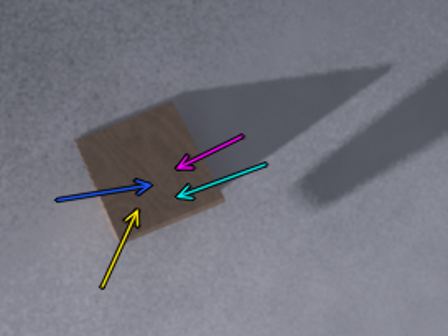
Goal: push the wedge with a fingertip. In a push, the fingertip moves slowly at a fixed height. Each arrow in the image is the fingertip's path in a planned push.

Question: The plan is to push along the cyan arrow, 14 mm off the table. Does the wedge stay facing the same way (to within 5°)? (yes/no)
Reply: no
